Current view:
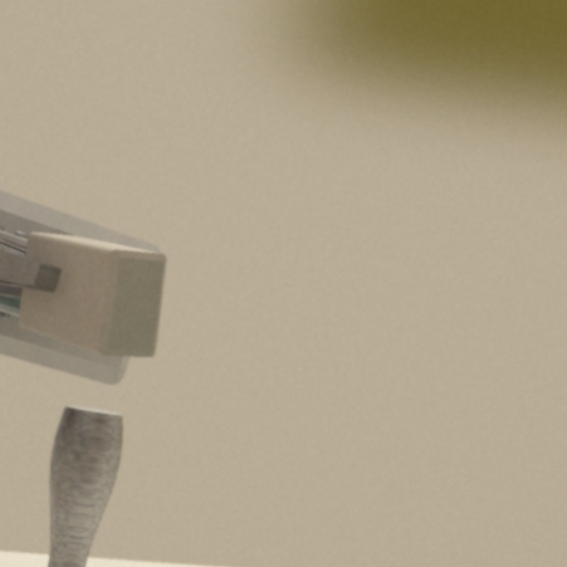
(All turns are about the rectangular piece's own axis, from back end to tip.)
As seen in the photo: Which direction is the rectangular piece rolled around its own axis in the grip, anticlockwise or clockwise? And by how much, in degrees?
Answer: 12.6 degrees anticlockwise

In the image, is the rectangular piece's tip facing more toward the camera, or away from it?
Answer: Toward

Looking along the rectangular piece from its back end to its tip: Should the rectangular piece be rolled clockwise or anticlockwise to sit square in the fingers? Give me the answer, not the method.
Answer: Anticlockwise
